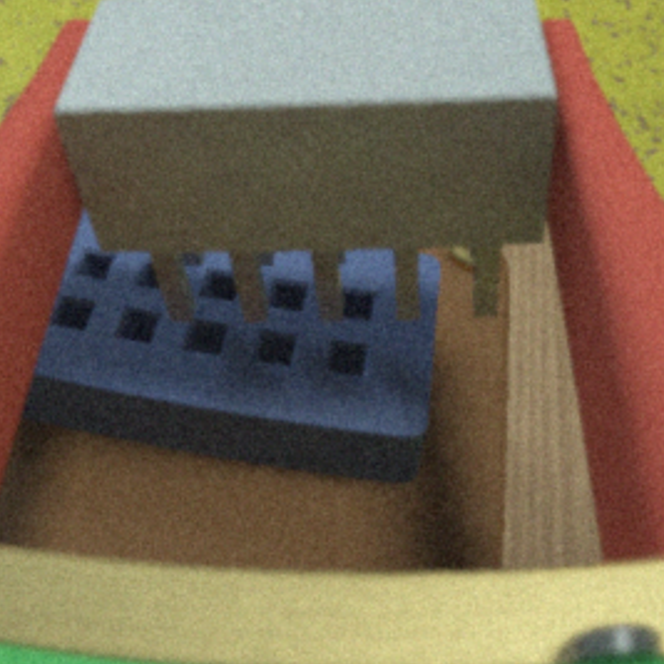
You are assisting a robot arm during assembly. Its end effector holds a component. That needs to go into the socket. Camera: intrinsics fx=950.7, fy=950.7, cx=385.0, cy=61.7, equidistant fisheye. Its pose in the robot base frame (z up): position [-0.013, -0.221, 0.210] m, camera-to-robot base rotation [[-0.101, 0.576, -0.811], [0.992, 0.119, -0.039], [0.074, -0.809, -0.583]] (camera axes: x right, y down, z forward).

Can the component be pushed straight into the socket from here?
No. Swing the component's rear end 7 deg right, pivoting on its leading end. Roll it 6 deg clockwise, as seen from its rear end. Move the component 13.3 mm left and 2.5 mm away from the camera. Then slide it straight in.
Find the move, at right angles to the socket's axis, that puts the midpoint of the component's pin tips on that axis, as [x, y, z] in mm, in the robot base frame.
[0.1, -13.5, 0.0]
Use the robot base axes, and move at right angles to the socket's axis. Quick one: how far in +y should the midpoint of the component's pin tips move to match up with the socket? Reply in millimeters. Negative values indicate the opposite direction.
-13.5
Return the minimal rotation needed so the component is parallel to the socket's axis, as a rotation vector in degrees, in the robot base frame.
[-7, -2, 0]
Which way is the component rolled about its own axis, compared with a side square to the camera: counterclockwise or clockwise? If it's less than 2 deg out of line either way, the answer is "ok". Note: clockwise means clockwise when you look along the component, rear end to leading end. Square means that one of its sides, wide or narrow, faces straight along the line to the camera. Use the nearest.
Clockwise
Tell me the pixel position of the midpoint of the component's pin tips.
[333, 284]
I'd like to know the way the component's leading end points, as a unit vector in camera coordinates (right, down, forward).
[0.04, 0.80, 0.60]
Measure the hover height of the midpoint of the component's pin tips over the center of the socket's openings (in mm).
7.5 mm
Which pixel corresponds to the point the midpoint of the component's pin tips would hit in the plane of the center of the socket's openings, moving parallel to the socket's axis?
[331, 326]
